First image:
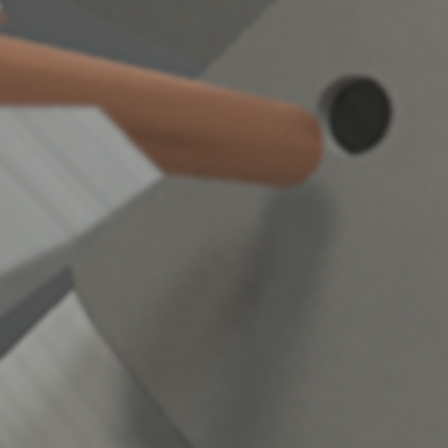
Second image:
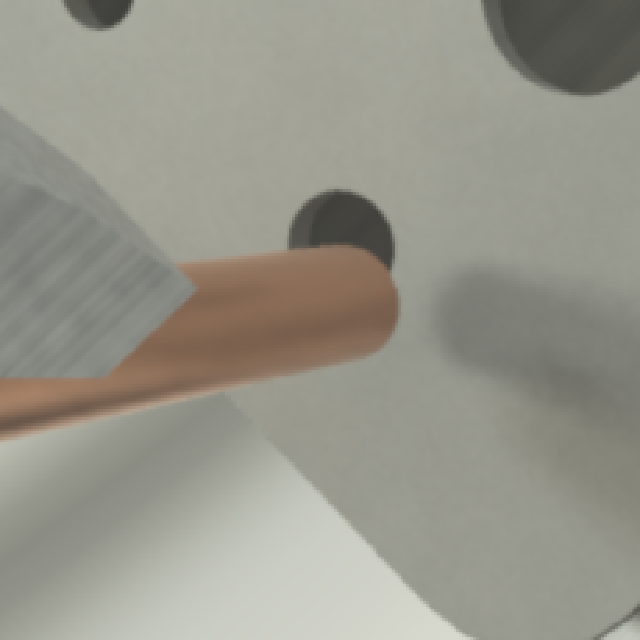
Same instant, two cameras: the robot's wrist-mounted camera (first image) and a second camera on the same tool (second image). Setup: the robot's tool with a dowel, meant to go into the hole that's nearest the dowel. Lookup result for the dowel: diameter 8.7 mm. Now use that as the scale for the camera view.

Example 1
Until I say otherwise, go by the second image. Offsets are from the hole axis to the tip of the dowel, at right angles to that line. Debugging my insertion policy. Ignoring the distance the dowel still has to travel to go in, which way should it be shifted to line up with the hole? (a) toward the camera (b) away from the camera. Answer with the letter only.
b
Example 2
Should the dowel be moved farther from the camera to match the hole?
Yes
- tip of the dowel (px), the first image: [284, 145]
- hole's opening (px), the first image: [353, 114]
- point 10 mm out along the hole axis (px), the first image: [307, 103]
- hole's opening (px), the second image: [341, 246]
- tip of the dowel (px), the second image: [344, 303]
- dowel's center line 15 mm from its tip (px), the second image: [229, 322]
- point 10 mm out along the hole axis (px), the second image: [271, 254]
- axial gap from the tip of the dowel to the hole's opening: 7 mm
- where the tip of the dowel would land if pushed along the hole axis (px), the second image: [392, 294]
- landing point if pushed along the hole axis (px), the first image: [318, 152]
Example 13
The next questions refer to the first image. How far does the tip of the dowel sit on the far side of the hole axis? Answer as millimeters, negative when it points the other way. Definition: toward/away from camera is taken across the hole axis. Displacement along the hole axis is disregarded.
3
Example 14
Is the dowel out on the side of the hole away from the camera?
Yes
